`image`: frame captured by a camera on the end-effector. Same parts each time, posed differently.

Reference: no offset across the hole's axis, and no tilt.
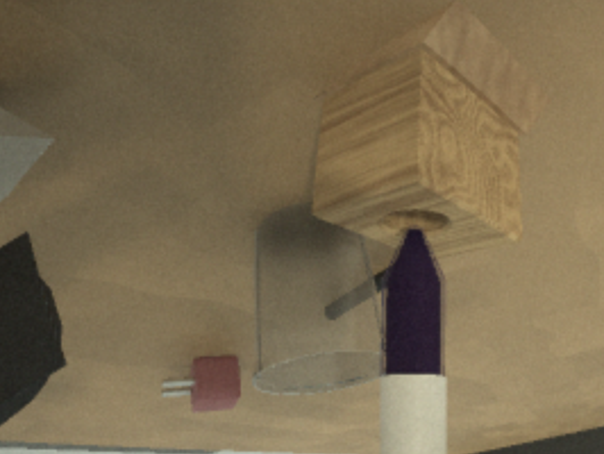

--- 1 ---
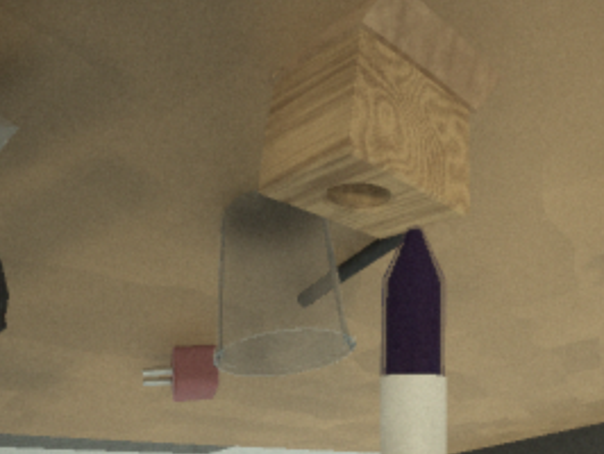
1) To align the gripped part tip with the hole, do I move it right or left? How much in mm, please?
Left, 12.6 mm
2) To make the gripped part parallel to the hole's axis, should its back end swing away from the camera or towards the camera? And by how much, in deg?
0°
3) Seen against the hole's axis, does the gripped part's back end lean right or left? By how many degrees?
0°
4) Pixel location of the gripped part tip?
[415, 227]
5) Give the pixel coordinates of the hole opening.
[358, 199]
